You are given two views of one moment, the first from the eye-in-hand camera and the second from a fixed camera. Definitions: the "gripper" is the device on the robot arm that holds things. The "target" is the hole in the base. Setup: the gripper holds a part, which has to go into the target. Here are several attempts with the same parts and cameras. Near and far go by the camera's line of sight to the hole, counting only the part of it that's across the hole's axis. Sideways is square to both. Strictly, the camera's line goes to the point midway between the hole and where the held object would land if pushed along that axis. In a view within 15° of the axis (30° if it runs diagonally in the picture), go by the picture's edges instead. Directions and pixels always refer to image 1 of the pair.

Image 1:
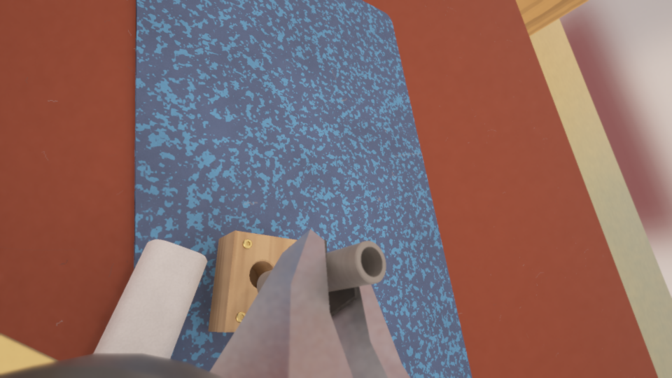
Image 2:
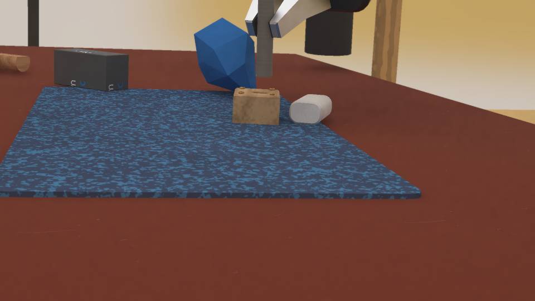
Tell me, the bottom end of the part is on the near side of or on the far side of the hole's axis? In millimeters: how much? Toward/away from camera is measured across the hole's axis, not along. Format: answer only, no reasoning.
3.3 mm to the near side
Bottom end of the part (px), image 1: (270, 286)

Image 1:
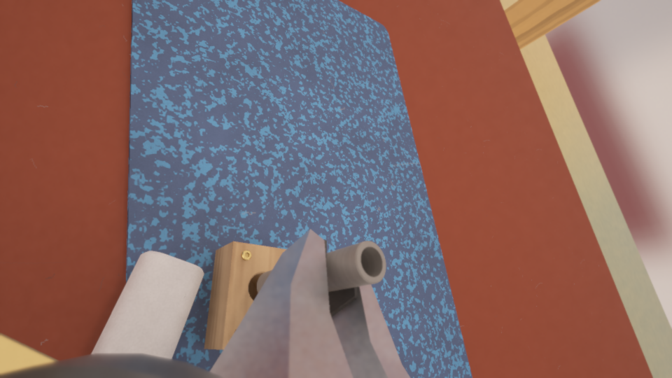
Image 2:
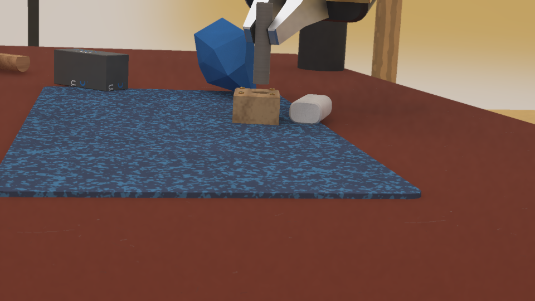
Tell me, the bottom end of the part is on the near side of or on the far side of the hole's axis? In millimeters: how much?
0.0 mm
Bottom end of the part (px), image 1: (270, 286)

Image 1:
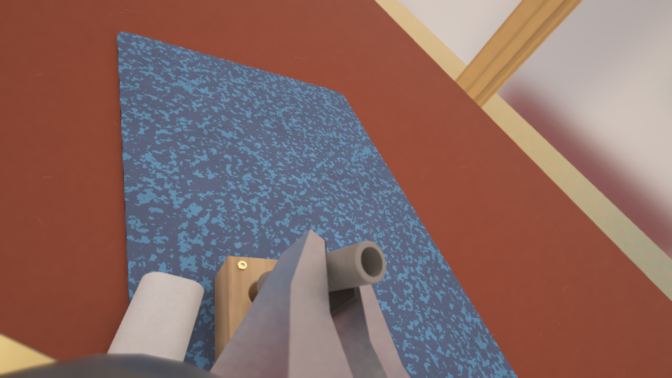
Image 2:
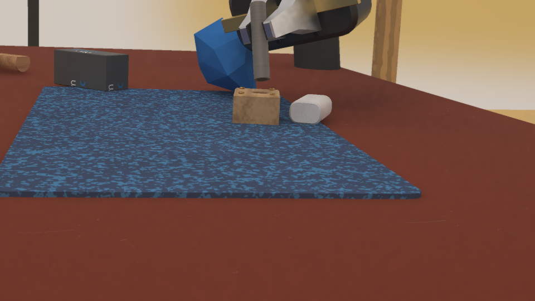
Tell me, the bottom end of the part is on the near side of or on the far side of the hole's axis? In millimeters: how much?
1.5 mm to the near side
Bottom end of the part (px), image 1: (270, 286)

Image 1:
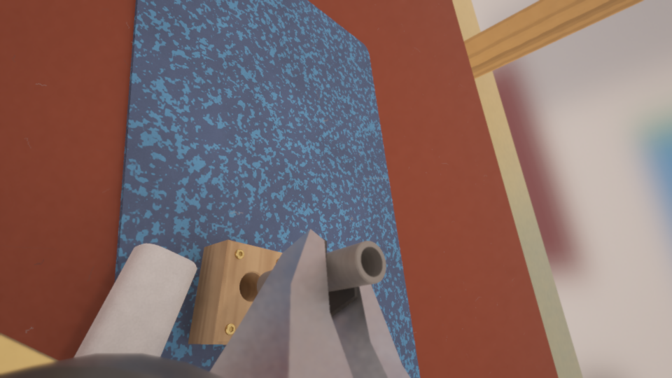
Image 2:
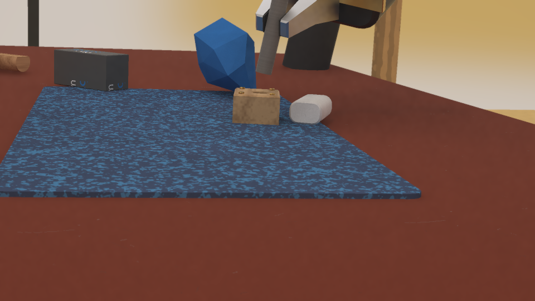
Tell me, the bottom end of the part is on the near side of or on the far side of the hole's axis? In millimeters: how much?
1.7 mm to the near side
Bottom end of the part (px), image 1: (270, 286)
